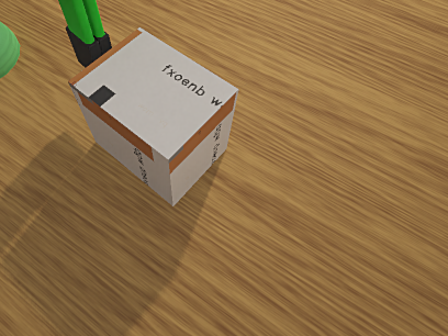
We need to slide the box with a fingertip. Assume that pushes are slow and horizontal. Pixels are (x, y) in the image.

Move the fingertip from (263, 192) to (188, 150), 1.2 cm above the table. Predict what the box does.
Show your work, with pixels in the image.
In the image, it goes mostly left.
The center of mass is at (156, 119). Projected to the push's height, it's at (159, 135).
The push's line passes through the center of mass.
Pushing left, through the center of mass, slides it with almost no turn.
Answer: It slides along with almost no turn.
